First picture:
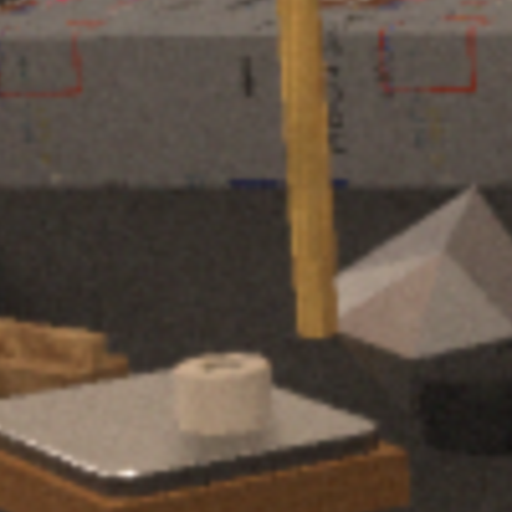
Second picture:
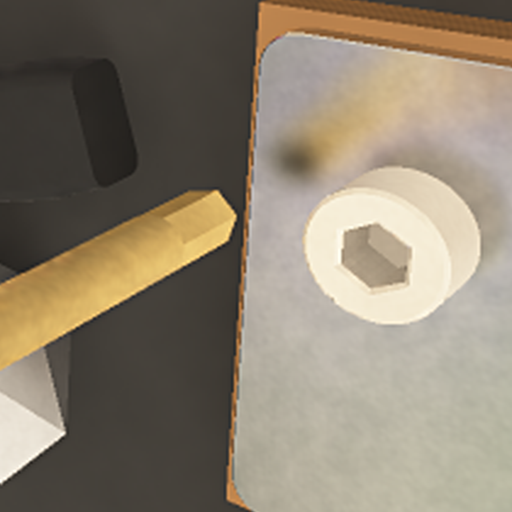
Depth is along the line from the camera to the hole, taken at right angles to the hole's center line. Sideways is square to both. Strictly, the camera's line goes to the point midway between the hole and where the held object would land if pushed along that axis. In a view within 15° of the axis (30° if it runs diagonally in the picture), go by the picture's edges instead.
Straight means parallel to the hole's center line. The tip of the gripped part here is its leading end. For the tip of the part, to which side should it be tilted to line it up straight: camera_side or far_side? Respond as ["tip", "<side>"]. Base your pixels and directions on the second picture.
["tip", "camera_side"]
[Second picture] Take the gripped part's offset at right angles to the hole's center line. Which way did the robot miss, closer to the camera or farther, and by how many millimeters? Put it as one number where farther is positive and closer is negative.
+8.5 mm
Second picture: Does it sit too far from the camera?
Yes.
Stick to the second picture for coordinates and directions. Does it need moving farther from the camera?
No.
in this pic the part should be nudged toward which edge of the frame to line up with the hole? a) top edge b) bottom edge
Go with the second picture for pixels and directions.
b
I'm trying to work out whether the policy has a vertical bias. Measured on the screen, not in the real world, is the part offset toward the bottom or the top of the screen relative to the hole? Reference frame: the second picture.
Top
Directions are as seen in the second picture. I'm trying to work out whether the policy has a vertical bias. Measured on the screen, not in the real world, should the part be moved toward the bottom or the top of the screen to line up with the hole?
Bottom
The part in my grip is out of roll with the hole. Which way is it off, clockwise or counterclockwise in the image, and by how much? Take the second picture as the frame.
Clockwise, by 14°.
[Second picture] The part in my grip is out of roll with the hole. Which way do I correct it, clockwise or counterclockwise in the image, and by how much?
Counterclockwise, by 14°.
